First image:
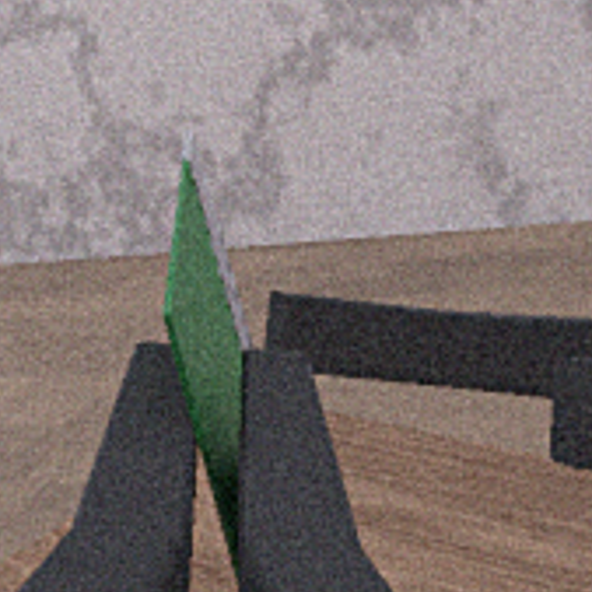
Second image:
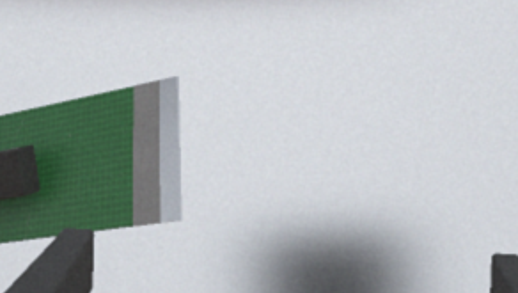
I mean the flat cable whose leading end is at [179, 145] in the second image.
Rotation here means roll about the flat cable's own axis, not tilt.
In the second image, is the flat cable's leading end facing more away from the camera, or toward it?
Toward

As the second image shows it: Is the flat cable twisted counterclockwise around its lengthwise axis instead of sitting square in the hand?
No

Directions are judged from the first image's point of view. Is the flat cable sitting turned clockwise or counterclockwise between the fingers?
Counterclockwise

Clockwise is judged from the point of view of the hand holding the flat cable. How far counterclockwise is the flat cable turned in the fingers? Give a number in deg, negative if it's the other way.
17
